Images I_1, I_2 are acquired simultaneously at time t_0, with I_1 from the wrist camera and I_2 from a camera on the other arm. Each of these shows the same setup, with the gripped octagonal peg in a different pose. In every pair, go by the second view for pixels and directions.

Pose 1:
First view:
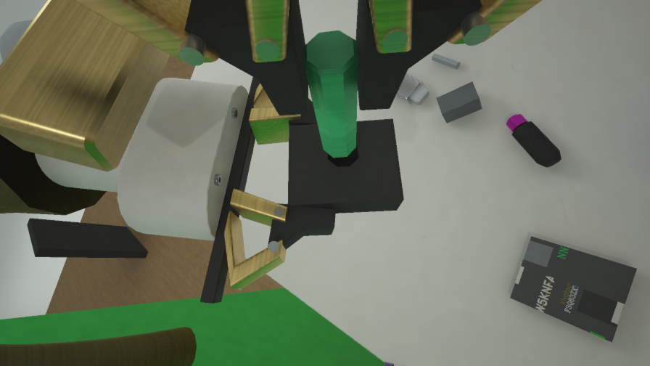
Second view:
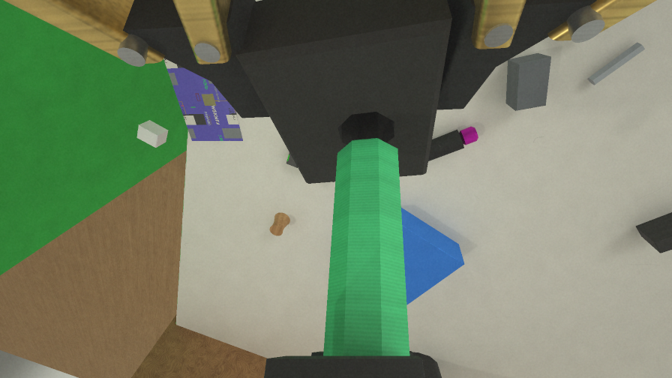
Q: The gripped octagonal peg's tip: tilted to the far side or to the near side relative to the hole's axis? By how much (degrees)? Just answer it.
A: Far side, 1°
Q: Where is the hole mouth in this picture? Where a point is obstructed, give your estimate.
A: (366, 132)
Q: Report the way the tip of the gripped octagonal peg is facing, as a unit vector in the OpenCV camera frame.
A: [0.06, -0.87, 0.49]

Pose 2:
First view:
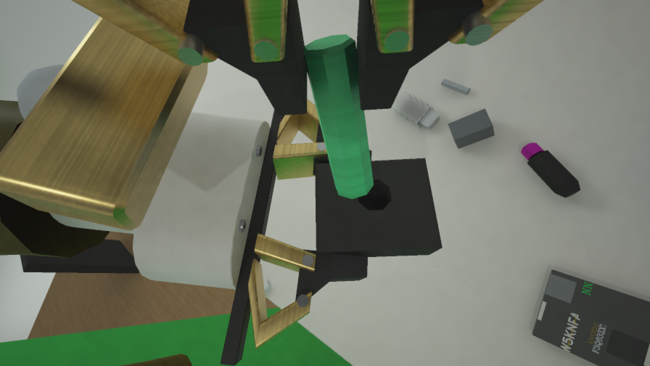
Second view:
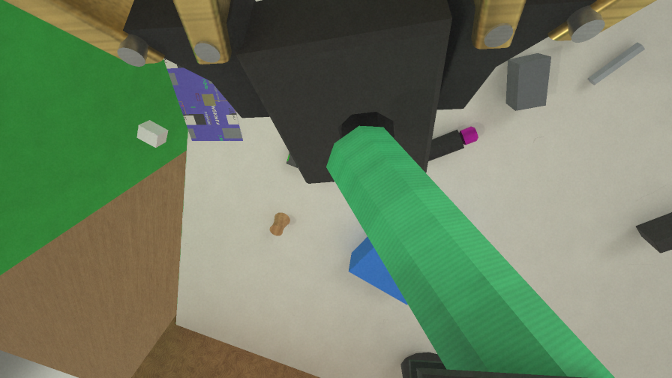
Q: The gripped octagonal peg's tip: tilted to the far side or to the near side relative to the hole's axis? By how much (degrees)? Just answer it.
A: Far side, 11°
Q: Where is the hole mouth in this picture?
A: (366, 132)
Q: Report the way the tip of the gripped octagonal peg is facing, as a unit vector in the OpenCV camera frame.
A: [-0.39, -0.68, 0.62]

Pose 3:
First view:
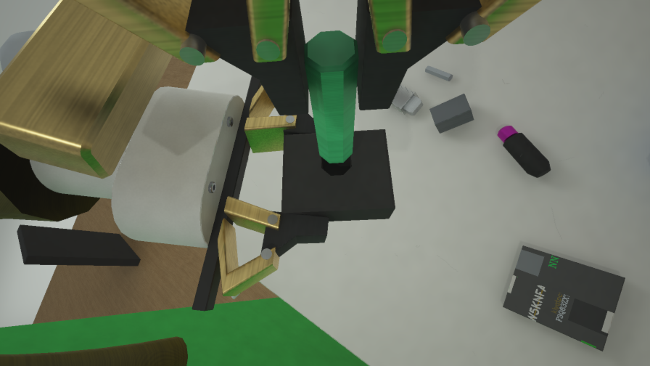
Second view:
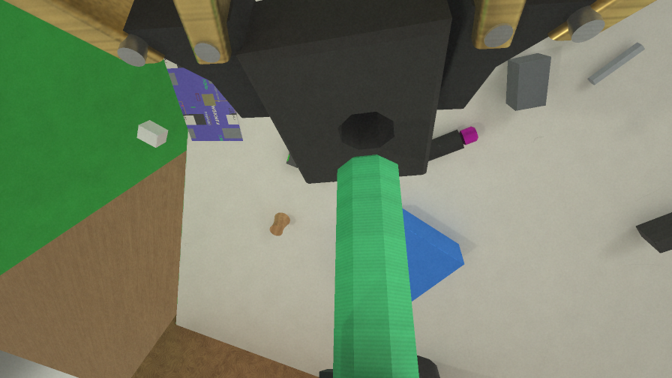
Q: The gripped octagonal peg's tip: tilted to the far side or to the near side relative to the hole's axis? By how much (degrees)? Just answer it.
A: 0°
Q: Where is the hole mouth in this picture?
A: (366, 132)
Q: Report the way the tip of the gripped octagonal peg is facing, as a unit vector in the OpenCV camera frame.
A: [0.02, -0.88, 0.48]
